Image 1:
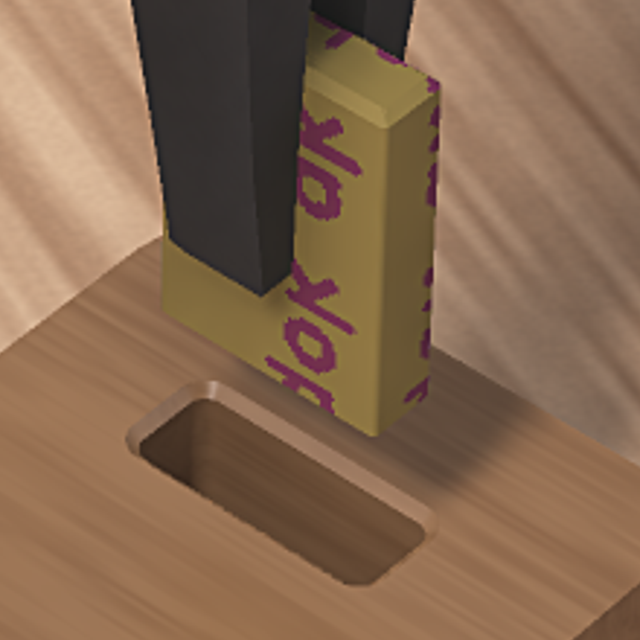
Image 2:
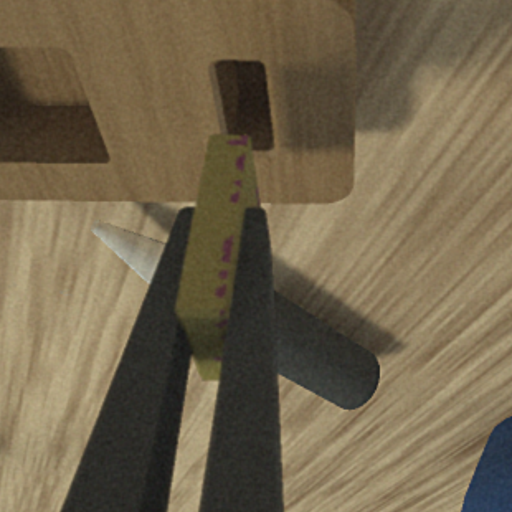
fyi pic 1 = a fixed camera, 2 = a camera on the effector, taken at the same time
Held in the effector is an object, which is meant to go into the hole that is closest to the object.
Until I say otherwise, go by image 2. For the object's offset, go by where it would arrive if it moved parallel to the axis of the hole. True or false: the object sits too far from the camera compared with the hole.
True
